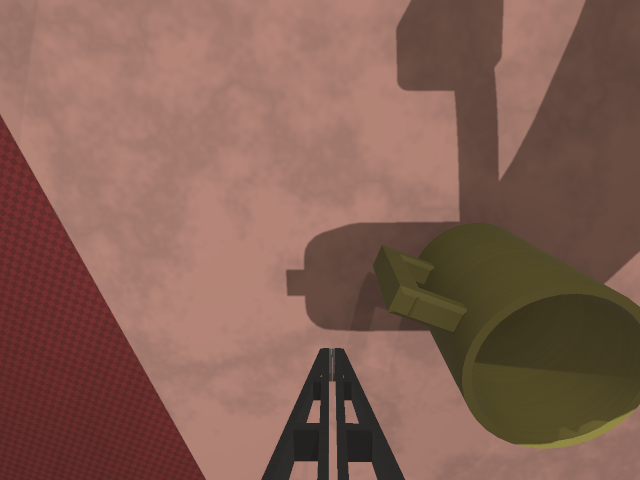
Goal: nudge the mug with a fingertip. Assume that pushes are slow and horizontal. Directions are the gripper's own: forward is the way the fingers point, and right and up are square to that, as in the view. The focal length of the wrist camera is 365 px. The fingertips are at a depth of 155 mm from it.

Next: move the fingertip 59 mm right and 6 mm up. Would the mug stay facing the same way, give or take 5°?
Yes
